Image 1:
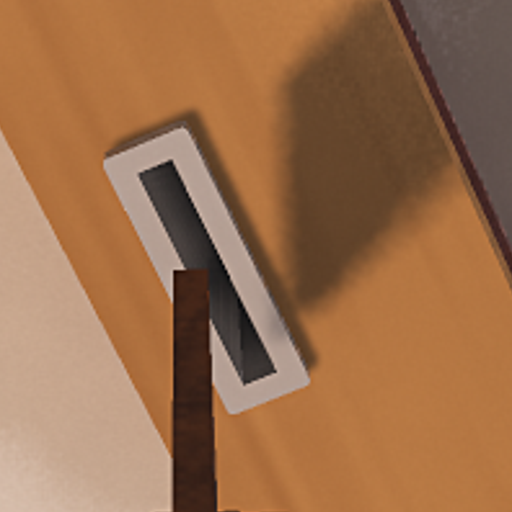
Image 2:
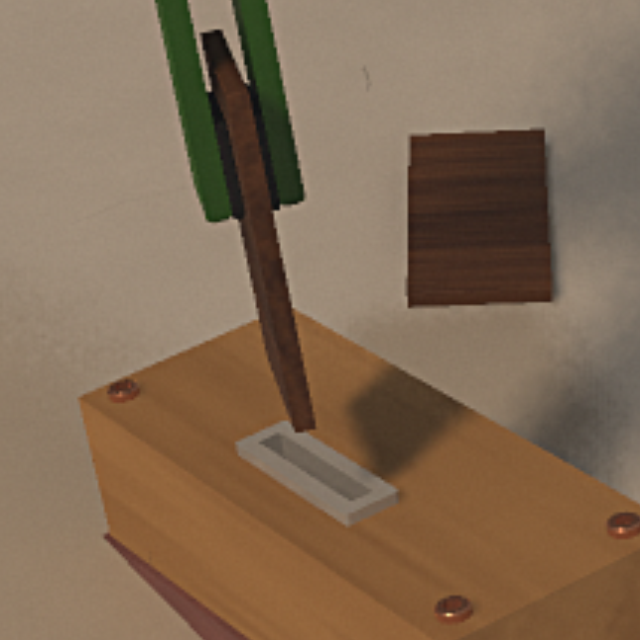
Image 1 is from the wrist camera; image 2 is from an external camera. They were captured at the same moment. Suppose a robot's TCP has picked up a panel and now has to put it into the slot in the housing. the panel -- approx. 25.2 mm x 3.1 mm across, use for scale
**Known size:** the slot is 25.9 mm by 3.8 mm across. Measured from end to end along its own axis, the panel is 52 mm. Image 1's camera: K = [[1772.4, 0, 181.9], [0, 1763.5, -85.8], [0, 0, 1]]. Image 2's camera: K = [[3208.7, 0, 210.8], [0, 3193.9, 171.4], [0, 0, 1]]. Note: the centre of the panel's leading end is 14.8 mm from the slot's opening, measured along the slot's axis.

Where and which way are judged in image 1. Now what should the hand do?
Roll the panel 22 degrees anticlockwise, as seen from its rear end. Shift the panel 1.4 mm to the right and 4.3 mm toward the viewer. Then push it straight in.
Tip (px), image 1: (196,390)
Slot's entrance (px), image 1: (208,274)
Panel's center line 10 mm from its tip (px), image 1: (197,451)
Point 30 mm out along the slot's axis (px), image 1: (213,440)
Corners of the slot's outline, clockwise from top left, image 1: (137,173), (171,159), (277,372), (243,385)
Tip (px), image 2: (291,392)
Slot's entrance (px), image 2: (314,466)
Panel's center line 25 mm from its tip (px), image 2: (259,236)
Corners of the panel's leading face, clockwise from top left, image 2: (266,357), (287,352), (316,429), (295,434)
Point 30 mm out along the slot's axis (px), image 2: (277,283)
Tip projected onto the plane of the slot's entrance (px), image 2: (309,482)
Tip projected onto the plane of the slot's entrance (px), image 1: (195,313)
